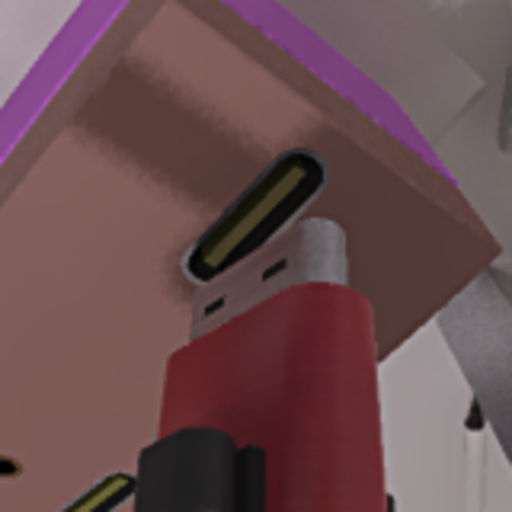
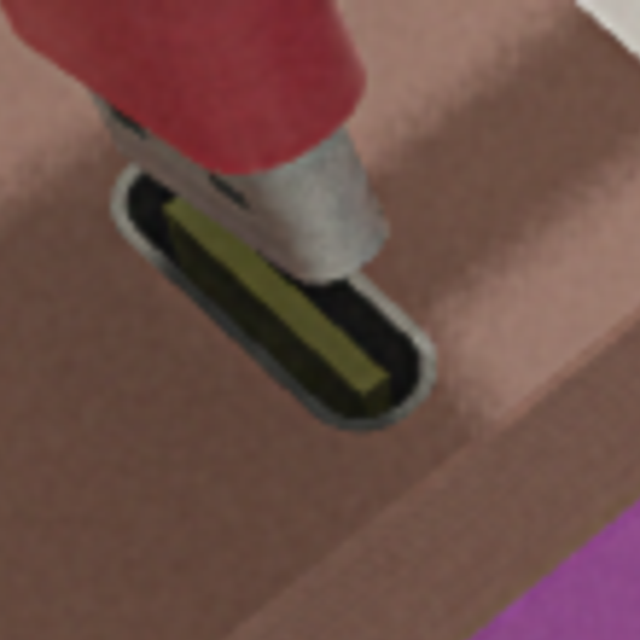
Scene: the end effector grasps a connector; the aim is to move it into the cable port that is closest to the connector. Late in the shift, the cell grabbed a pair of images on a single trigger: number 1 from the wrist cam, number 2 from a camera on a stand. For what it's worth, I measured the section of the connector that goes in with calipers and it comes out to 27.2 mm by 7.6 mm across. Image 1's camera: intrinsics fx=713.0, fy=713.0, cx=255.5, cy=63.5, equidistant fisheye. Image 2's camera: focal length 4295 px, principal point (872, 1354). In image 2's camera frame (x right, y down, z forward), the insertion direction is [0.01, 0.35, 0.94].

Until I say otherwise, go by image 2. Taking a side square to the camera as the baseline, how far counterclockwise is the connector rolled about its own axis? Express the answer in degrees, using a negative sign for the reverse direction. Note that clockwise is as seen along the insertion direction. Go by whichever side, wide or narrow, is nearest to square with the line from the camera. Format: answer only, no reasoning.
21

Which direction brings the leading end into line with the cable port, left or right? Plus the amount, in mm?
0 mm

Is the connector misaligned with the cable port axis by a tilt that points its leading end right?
Yes

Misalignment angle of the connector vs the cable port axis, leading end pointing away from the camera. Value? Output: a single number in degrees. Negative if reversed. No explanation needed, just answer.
-15

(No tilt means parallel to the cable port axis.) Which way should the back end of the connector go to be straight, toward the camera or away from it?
Toward the camera, by 15°.
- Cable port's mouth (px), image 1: (254, 221)
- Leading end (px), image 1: (265, 267)
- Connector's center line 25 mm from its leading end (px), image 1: (260, 429)
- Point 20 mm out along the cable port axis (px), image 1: (277, 307)
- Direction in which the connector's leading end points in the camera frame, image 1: [0.03, -0.59, 0.81]
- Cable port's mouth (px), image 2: (273, 284)
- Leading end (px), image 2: (249, 184)
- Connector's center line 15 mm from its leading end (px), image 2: (170, 13)
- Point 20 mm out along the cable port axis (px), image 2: (229, 109)
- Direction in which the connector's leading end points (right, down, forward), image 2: [0.23, 0.52, 0.82]
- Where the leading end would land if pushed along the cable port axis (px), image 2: (273, 281)
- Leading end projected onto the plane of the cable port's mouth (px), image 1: (252, 221)
